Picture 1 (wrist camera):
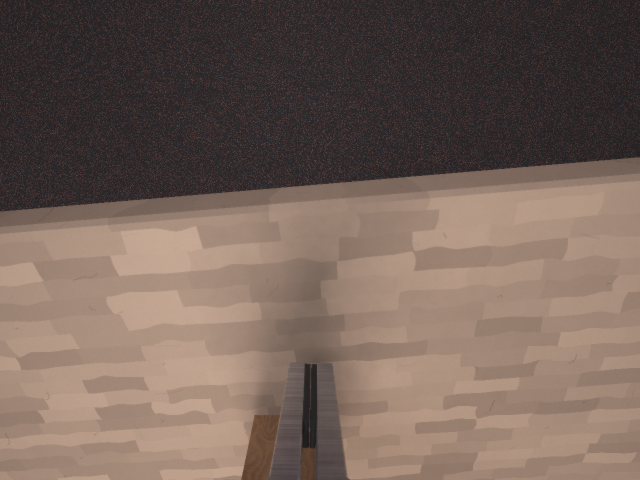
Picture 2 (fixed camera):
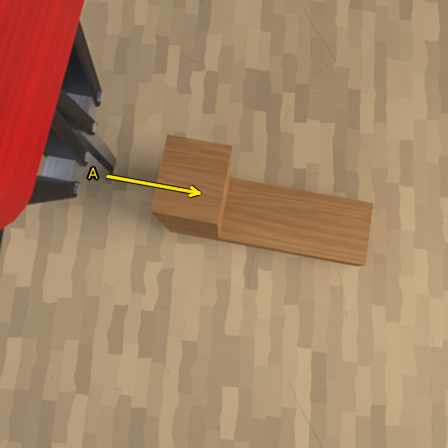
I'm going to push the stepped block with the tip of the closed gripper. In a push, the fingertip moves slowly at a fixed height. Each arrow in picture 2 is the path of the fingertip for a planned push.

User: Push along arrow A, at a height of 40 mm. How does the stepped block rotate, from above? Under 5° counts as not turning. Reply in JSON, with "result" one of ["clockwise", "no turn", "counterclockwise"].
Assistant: {"result": "no turn"}
